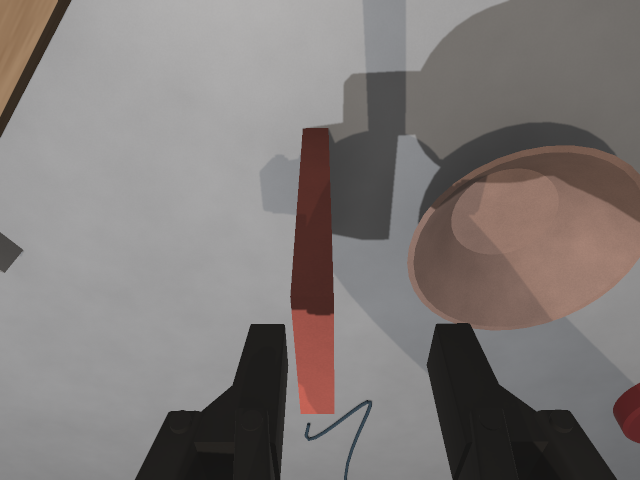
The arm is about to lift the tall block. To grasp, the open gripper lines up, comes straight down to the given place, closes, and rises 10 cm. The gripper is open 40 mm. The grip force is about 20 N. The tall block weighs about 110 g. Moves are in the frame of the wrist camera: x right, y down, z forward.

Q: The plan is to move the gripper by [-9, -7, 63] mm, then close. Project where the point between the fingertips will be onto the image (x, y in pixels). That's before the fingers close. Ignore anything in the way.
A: [325, 294]

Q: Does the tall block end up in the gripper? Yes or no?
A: Yes
